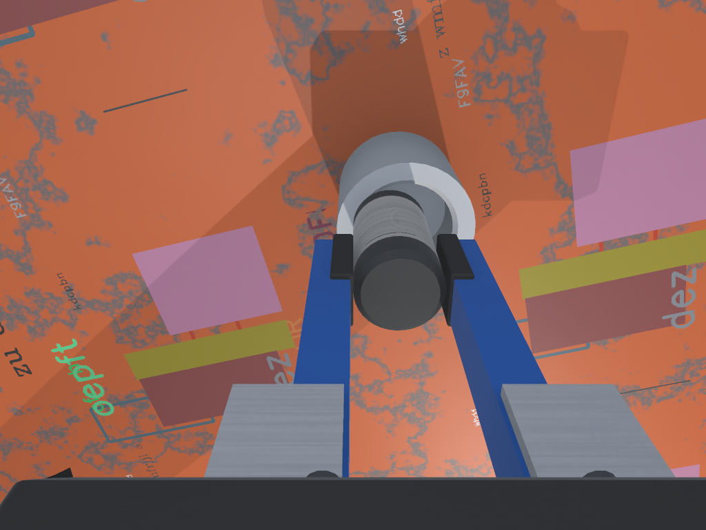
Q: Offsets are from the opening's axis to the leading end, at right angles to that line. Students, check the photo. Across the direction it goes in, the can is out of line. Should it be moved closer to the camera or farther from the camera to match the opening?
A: Farther
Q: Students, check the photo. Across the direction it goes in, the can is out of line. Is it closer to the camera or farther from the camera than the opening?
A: Closer
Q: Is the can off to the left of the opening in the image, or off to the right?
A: It's off to the left.
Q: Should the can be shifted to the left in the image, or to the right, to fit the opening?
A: It should be shifted to the right.
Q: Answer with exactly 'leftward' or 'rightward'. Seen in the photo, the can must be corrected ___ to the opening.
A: rightward
